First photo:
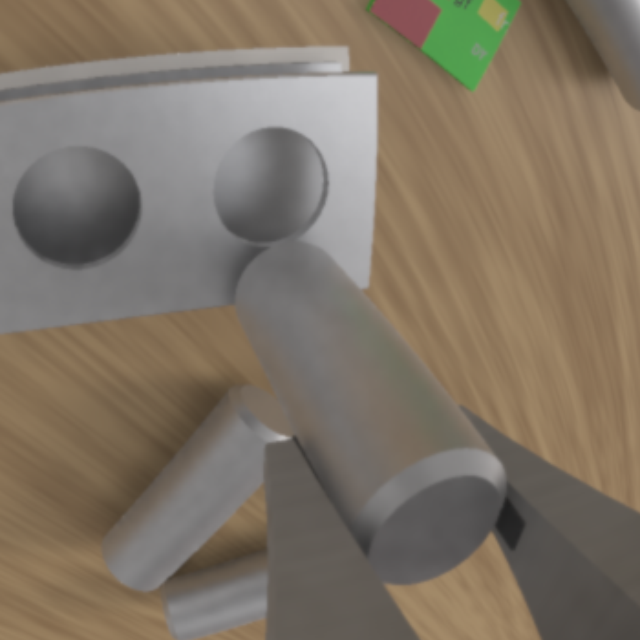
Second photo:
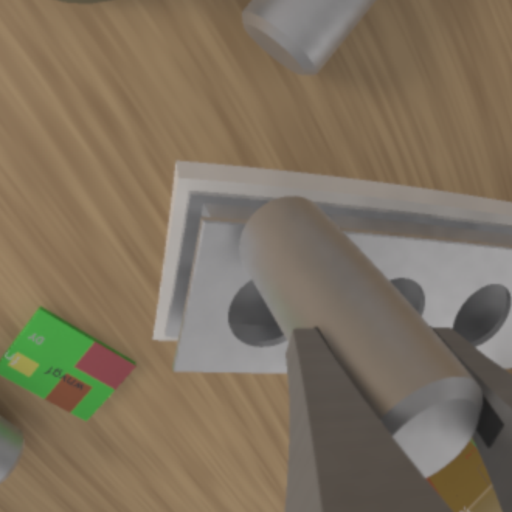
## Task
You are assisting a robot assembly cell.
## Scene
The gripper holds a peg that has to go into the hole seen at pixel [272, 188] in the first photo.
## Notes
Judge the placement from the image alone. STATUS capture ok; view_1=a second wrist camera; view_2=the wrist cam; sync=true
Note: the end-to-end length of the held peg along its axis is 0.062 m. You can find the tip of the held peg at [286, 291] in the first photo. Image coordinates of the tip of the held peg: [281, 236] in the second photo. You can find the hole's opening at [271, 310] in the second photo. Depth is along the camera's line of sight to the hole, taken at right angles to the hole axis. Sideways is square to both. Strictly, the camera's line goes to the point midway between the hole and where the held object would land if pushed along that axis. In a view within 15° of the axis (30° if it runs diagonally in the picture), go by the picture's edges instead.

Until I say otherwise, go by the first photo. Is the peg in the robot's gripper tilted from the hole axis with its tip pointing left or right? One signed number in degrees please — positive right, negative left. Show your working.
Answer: Tip at [286, 291]
50 mm back along its center line: [398, 466]
If it were straight, that would be at [415, 462]
The difference has a component of 16.0 px left
At about 6.3 px/mm, that's 16.0 / 6.3 = 2.5 mm
Its tail end leans asin(2.5 / 50) = 3° that way, so its tip points right
Answer: 3

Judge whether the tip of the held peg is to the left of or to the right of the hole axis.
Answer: right

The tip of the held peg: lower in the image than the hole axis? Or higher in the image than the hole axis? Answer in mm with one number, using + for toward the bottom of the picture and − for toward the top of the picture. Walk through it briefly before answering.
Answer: Tip at [286, 291], hole at [272, 188]
Gap along the axis ≈ 0.6 mm
Pushed straight in, it lands at [285, 289]
Its miss has a component of 100.8 px toward the bottom of the picture
Scale that way ≈ 5.32 px/mm
Offset = 100.8 / 5.32 = 18.9 mm
Answer: 18.9
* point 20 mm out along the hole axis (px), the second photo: [298, 363]
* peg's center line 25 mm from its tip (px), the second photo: [328, 298]
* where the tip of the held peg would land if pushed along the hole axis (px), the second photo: [280, 235]

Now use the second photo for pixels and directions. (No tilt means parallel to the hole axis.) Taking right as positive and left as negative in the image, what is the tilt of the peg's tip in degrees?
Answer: -2°

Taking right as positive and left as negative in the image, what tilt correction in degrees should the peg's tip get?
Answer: 2°
